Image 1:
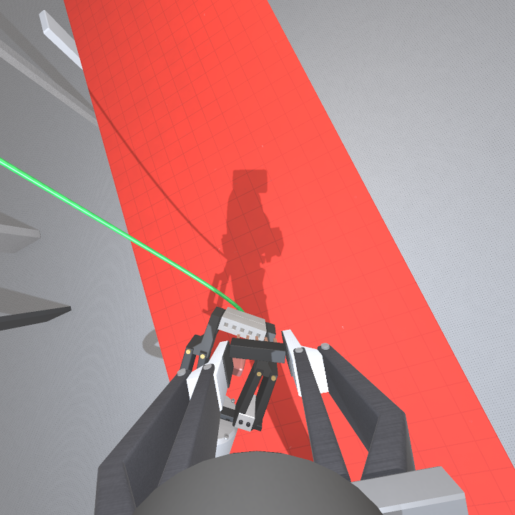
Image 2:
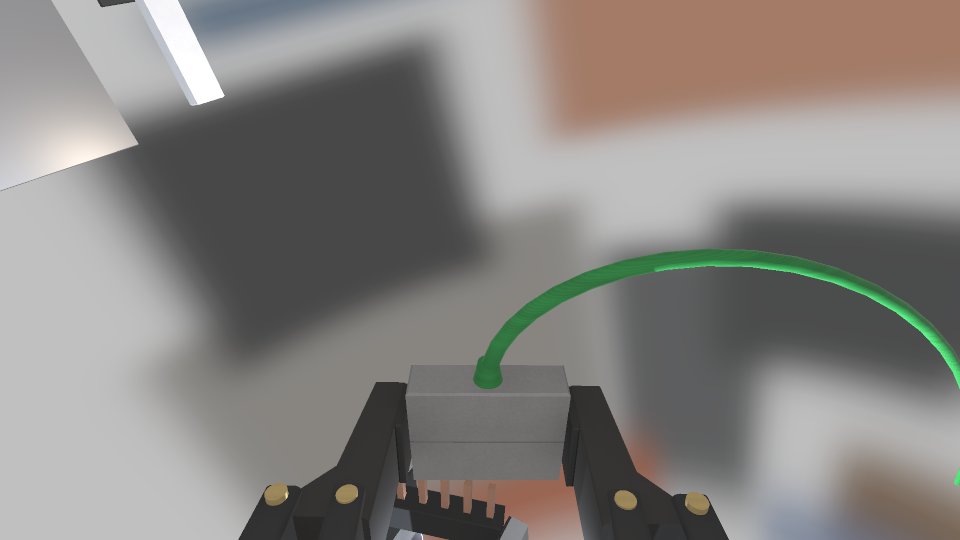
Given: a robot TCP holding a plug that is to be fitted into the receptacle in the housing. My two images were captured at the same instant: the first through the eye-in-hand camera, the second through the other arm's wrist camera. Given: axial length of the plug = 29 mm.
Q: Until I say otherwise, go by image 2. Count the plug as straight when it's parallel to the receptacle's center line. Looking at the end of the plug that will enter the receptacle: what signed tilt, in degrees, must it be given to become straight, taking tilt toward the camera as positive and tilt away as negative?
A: -2°

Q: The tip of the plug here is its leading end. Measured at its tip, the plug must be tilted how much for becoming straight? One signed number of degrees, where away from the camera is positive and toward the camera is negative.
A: +2°

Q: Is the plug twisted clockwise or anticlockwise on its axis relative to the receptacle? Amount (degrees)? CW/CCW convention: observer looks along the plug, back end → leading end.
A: 12° anticlockwise

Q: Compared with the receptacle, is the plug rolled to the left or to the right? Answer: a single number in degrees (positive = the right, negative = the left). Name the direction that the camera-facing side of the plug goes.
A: -12

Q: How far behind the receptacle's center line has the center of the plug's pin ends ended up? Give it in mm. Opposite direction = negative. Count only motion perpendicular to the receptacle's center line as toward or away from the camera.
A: +3.1

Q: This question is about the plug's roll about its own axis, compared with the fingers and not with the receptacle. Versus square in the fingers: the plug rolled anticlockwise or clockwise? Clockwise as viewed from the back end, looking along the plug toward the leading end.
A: clockwise

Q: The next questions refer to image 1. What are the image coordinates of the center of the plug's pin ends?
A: (256, 337)

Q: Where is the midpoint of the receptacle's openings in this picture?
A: (242, 330)

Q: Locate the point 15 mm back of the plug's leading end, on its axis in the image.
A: (257, 345)

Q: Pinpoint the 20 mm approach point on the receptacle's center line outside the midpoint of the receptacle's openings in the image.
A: (240, 340)

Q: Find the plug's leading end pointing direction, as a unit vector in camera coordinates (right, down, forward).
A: [-0.02, 0.02, 1.00]

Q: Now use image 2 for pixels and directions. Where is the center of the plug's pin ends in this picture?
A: (444, 477)

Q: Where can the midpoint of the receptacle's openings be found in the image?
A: (486, 462)

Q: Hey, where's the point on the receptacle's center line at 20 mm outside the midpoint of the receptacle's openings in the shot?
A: (485, 501)

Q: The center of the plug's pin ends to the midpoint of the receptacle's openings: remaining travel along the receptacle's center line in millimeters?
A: 10.7 mm

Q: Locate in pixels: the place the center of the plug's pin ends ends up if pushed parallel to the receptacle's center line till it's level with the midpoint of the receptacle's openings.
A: (443, 455)

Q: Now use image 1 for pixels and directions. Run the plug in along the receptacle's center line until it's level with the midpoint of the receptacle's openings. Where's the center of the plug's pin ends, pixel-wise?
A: (256, 332)

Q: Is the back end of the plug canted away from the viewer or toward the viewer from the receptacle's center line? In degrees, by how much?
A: 1° toward
